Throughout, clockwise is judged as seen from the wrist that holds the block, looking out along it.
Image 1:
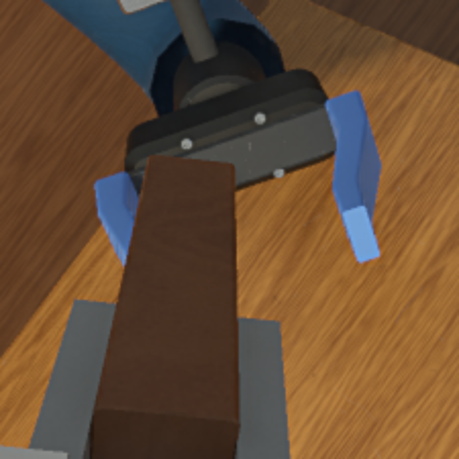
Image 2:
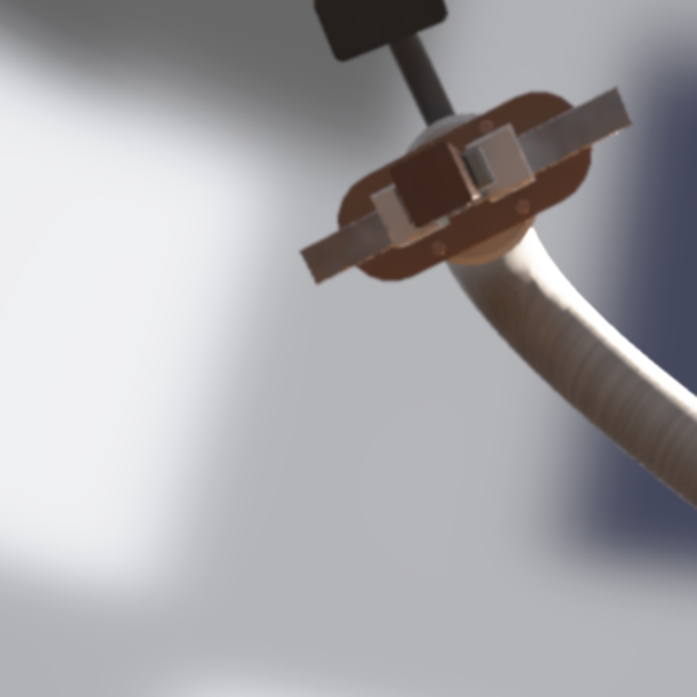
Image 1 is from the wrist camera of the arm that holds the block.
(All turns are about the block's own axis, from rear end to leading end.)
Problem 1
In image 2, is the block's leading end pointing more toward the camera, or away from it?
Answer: Toward
